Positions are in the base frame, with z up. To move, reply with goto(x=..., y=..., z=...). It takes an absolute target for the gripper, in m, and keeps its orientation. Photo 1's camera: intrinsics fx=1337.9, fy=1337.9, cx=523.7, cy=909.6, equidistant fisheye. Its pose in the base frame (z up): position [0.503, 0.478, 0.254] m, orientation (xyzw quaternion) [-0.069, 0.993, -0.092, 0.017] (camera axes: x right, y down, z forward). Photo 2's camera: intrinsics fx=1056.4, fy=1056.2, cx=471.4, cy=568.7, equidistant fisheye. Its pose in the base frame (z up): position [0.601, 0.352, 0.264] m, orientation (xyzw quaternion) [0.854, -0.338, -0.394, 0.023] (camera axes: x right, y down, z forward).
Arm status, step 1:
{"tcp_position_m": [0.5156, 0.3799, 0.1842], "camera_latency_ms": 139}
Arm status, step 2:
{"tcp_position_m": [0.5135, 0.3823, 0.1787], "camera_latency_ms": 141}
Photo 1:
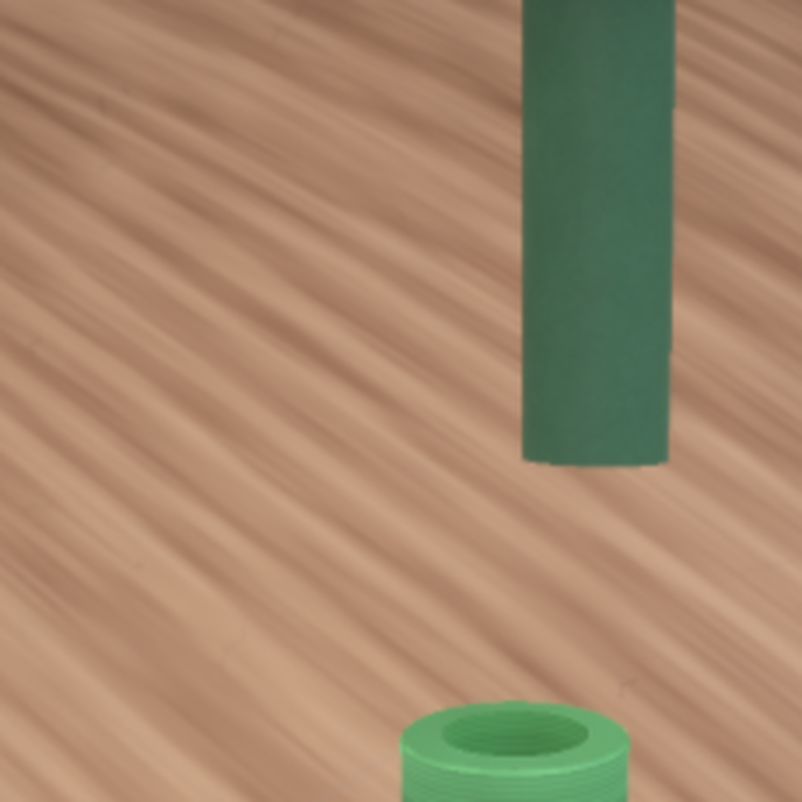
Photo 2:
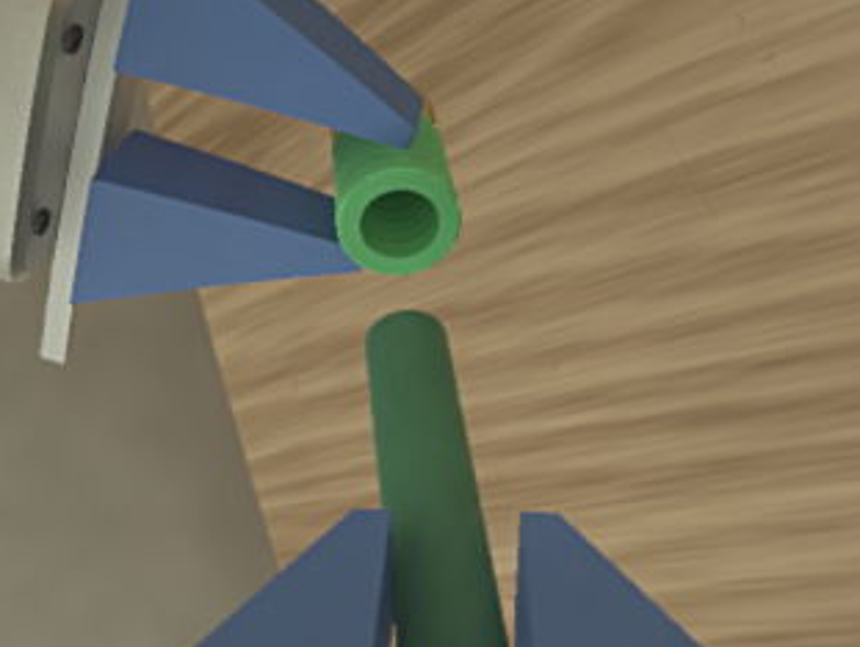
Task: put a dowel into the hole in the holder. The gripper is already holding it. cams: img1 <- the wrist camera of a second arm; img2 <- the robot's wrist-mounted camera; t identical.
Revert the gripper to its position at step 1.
goto(x=0.5156, y=0.3799, z=0.1842)

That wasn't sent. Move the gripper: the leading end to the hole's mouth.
goto(x=0.5177, y=0.4037, z=0.1654)
